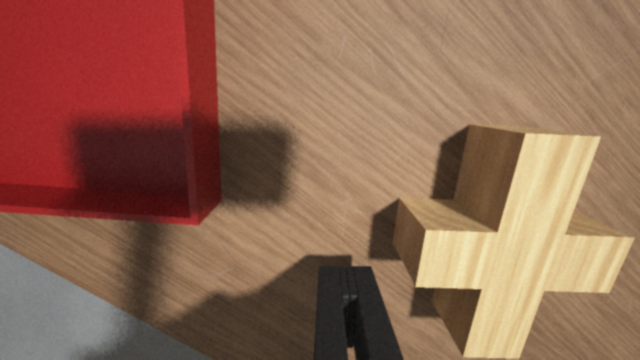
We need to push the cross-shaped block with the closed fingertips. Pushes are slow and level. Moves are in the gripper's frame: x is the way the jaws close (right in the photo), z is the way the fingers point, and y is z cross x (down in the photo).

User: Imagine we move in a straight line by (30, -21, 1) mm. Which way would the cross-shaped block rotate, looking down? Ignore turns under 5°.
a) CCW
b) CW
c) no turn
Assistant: b
